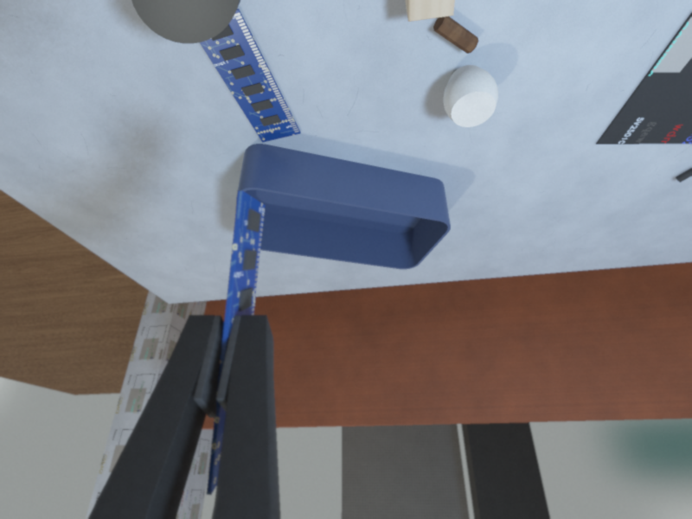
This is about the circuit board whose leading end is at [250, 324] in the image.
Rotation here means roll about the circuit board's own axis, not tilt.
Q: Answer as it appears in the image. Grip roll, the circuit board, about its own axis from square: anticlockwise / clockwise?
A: clockwise
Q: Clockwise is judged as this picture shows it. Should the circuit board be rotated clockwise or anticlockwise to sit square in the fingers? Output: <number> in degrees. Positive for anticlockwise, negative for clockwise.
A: 6
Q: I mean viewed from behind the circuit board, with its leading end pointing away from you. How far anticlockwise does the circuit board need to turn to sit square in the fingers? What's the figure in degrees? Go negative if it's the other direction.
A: 6
